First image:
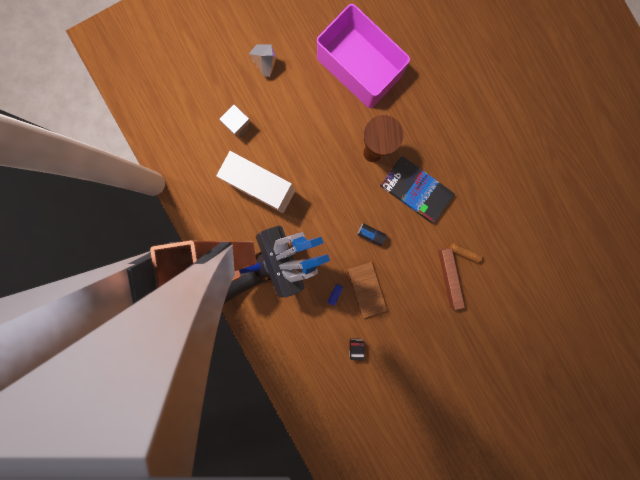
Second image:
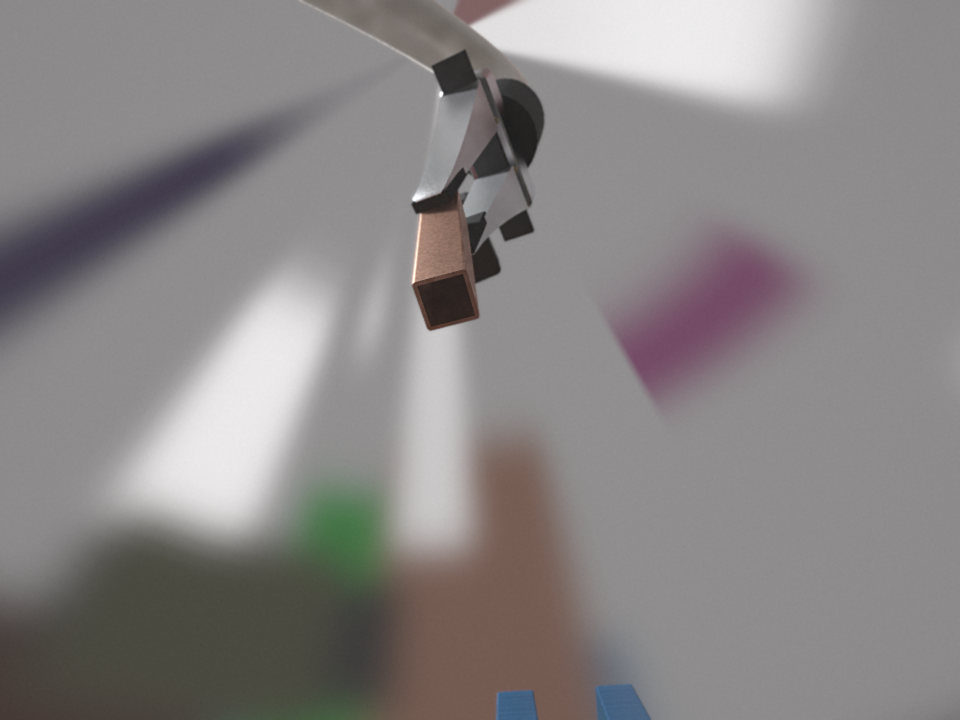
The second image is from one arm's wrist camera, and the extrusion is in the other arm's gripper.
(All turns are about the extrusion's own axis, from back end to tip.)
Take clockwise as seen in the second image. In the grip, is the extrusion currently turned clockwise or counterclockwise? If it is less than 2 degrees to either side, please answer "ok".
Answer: clockwise
